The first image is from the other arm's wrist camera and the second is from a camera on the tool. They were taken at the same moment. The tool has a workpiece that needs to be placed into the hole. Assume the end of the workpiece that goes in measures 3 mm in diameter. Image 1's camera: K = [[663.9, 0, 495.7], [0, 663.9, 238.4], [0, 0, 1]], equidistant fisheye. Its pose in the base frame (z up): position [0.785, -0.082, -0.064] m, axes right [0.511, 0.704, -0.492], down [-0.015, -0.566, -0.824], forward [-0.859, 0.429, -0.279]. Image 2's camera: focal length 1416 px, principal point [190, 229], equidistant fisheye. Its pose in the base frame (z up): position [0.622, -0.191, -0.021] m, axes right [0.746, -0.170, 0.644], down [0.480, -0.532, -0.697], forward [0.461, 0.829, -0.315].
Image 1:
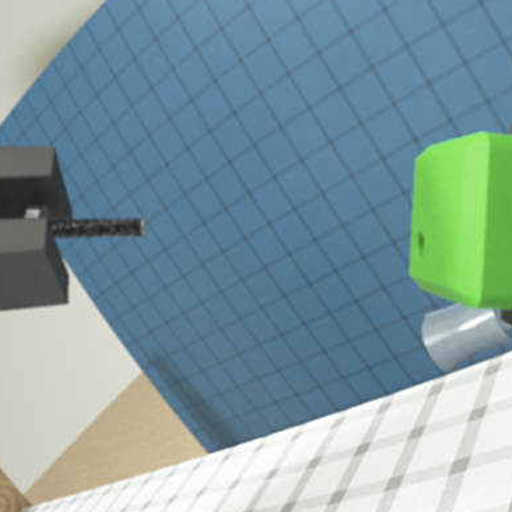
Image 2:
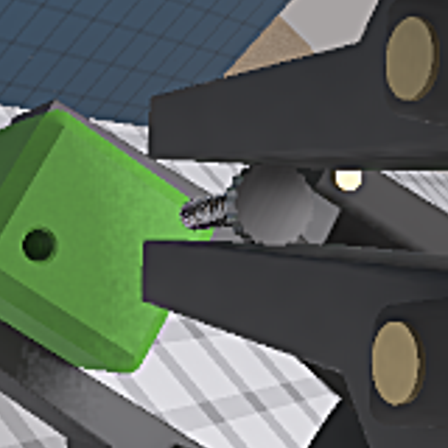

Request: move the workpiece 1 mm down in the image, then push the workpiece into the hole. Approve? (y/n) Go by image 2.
No. Swing the workpiece's rear end 5° away from the camera, pivoting on its tip. Then make that move, and push it straight in.
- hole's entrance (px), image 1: [419, 246]
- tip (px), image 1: [145, 227]
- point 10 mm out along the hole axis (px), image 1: [358, 244]
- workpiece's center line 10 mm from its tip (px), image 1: [82, 228]
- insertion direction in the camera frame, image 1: [0.91, 0.04, 0.41]
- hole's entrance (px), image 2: [39, 245]
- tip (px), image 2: [194, 214]
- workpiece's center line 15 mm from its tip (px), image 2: [257, 206]
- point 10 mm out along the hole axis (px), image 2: [68, 242]
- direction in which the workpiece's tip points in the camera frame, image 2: [-0.35, 0.04, 0.93]
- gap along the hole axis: 43 mm
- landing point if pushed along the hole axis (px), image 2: [39, 233]
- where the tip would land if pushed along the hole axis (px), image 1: [418, 238]

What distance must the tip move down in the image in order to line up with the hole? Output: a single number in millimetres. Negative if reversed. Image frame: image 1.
1

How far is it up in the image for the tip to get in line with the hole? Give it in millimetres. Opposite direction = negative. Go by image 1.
-1
